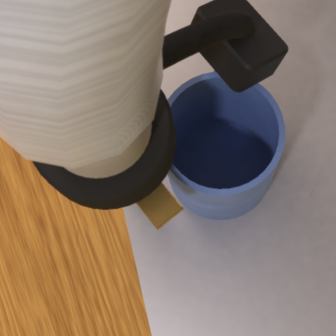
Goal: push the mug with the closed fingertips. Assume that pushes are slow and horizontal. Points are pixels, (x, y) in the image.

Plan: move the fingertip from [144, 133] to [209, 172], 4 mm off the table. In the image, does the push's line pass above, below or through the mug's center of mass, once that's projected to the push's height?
Below it

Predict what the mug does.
It slides, and turns counterclockwise by about 30° (seen from above).
